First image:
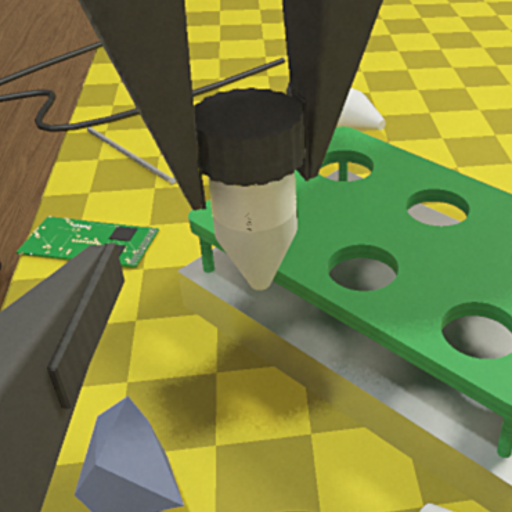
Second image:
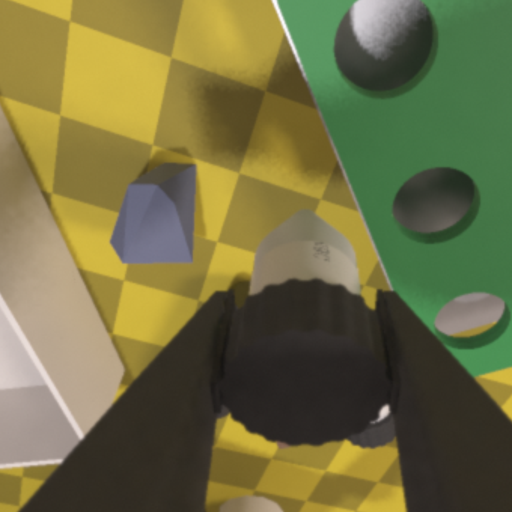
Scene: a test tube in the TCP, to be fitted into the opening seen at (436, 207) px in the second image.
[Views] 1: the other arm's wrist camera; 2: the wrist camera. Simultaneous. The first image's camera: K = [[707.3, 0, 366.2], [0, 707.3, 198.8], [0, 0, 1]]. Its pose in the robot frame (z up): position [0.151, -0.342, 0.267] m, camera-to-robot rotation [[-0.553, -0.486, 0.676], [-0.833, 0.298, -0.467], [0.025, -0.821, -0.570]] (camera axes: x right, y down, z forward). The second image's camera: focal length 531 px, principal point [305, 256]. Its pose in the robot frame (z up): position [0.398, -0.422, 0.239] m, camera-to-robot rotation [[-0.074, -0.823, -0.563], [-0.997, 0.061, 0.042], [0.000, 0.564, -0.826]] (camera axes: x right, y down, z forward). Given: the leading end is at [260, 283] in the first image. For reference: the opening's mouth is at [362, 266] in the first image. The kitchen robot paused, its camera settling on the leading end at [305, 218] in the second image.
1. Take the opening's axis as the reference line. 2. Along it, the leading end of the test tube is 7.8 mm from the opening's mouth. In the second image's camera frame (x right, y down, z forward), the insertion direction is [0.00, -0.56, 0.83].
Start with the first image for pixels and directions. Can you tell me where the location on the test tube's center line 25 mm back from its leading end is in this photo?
[255, 224]
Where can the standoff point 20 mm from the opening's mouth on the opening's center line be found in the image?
[363, 223]
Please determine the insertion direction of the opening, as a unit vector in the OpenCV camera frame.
[-0.03, 0.82, 0.57]
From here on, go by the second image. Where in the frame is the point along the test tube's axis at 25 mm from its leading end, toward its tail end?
[305, 268]
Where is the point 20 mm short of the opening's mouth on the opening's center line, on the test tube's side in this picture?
[450, 242]
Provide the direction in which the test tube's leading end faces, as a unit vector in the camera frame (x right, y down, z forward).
[0.00, -0.56, 0.83]
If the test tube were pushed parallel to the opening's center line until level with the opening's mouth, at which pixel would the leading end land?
[305, 205]
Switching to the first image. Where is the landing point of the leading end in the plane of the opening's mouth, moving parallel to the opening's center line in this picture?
[261, 300]
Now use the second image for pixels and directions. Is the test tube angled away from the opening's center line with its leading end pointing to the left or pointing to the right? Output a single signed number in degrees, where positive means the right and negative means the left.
0.0
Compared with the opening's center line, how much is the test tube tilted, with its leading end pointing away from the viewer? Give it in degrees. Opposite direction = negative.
0.0
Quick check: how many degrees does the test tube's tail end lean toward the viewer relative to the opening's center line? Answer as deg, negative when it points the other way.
0.0
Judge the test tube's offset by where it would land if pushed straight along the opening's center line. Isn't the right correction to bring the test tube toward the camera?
No
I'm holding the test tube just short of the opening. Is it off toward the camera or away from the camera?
It's off toward the camera.
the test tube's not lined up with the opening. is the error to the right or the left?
to the left
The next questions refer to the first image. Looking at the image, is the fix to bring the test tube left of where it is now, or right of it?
The fix is to bring it right.
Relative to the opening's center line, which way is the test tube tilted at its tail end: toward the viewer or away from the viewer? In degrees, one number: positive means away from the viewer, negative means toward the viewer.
0.0
